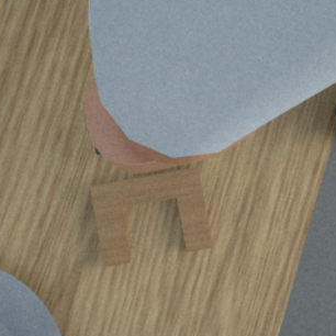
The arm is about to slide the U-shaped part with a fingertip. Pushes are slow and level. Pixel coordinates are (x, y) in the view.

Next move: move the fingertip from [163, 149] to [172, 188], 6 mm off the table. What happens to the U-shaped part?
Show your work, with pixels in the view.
In the view, it goes mostly down.
The center of mass is at [149, 209].
The push's line passes right of the center of mass.
Pushing down, right of the center of mass, turns it clockwise.
Answer: It slides, and turns clockwise by about 15° (seen from above).
